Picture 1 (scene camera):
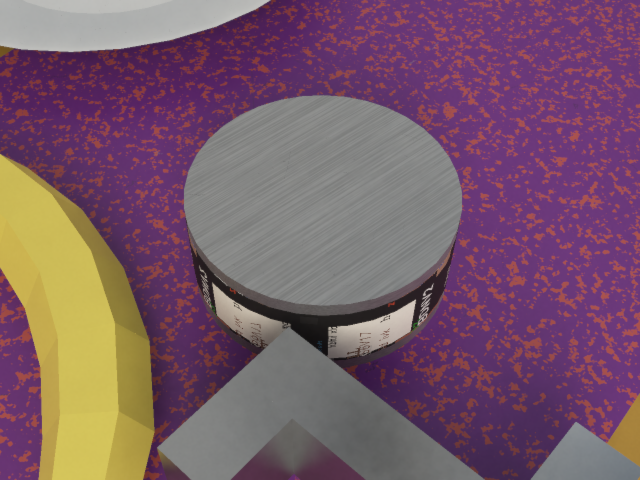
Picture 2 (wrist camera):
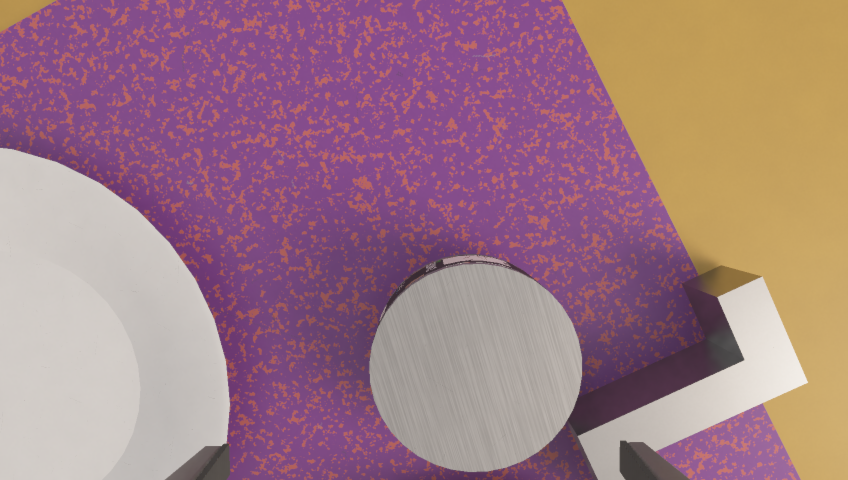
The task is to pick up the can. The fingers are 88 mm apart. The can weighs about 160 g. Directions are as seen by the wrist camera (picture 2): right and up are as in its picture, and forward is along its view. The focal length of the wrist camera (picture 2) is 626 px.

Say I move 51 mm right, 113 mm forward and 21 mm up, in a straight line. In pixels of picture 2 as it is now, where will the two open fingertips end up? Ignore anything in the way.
(441, 309) and (657, 308)

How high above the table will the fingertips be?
28 mm

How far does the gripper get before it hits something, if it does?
About 118 mm

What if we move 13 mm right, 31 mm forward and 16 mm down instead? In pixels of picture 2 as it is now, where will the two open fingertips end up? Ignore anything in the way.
(310, 477) and (629, 474)

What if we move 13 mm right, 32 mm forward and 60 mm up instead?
(313, 201) and (631, 198)

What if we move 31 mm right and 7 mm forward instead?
(371, 448) and (741, 444)

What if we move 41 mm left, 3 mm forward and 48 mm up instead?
(55, 244) and (435, 241)
